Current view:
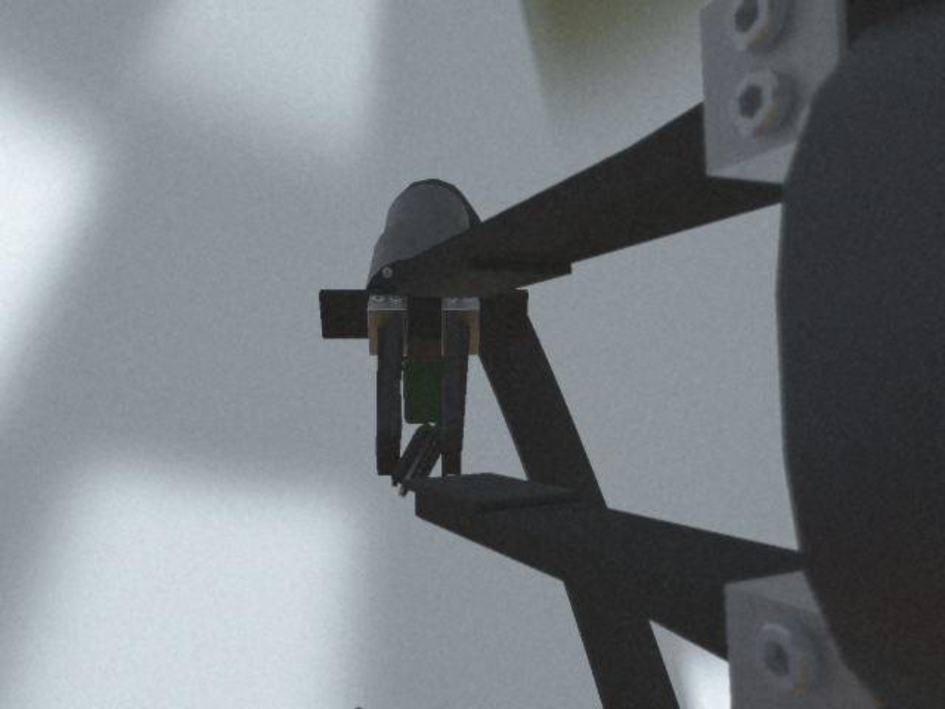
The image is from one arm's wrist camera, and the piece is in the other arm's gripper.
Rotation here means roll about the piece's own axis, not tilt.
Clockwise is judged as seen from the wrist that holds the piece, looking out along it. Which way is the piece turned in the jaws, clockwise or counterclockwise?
Counterclockwise

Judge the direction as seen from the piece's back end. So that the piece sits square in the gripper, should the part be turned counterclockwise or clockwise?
Clockwise

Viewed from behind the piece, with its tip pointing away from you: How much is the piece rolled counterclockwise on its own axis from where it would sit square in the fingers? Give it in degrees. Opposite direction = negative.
29
